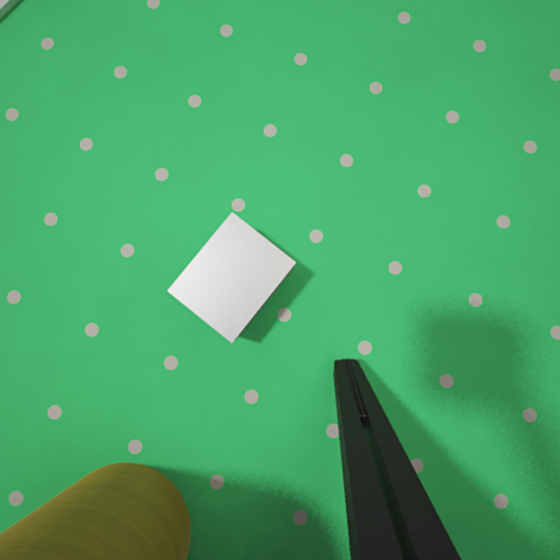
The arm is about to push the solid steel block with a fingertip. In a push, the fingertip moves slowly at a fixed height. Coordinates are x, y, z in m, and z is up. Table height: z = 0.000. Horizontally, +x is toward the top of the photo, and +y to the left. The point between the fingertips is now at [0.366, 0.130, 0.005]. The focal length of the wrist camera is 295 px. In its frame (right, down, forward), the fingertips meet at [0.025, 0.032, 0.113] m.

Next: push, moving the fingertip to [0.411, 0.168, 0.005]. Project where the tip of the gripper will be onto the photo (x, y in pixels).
[246, 248]

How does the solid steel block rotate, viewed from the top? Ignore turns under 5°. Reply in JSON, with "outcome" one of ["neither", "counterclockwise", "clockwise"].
{"outcome": "counterclockwise"}

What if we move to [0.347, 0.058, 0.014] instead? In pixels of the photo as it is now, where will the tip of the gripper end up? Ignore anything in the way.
[557, 424]
